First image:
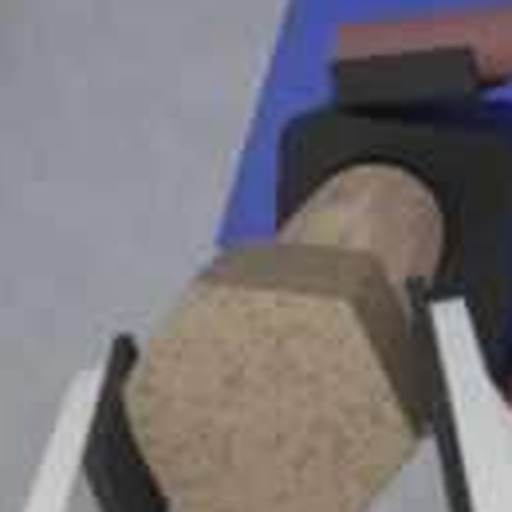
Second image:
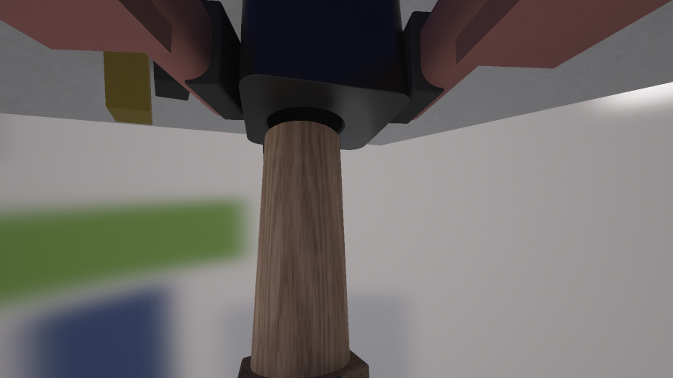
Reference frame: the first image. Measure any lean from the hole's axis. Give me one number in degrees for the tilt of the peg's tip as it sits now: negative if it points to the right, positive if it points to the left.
+8°

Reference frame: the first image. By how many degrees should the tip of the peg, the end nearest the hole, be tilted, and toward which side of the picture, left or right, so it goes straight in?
8° to the right

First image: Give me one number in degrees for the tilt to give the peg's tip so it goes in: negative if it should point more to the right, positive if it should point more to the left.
-8°

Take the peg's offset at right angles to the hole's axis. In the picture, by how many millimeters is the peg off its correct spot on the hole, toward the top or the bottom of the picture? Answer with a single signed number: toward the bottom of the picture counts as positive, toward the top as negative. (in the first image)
-1.2 mm

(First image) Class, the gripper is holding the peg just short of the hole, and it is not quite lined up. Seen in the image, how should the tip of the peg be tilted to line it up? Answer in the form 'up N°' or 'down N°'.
up 2°

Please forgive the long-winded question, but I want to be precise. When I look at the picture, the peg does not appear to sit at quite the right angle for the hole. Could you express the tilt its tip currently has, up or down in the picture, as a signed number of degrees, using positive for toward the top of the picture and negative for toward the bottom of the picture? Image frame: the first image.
-2°

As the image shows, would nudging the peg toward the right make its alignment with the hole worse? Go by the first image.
Yes
